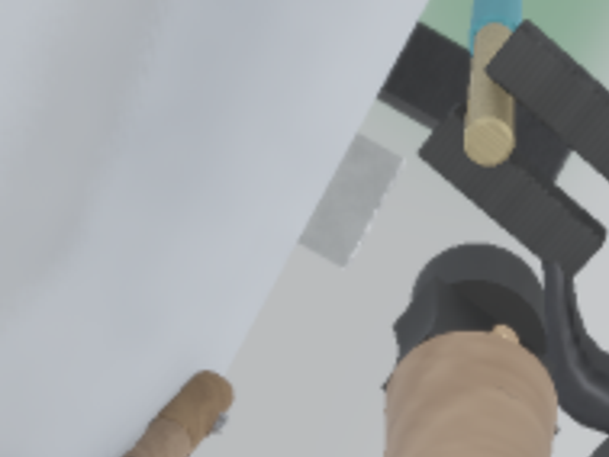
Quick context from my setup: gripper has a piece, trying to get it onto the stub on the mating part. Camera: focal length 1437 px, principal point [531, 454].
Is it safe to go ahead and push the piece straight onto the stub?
Yes. It's lined up and straight, so push it straight on.
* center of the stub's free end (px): [488, 143]
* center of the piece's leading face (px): [477, 304]
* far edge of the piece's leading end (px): [474, 364]
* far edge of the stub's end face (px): [487, 163]
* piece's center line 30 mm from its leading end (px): [468, 453]
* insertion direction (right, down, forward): [-0.01, -0.50, 0.87]
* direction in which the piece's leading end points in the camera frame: [-0.01, -0.50, 0.87]
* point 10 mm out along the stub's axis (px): [486, 168]
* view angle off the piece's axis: 24°
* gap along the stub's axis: 51.8 mm
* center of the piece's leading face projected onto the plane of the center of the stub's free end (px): [488, 143]
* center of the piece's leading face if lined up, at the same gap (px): [477, 304]
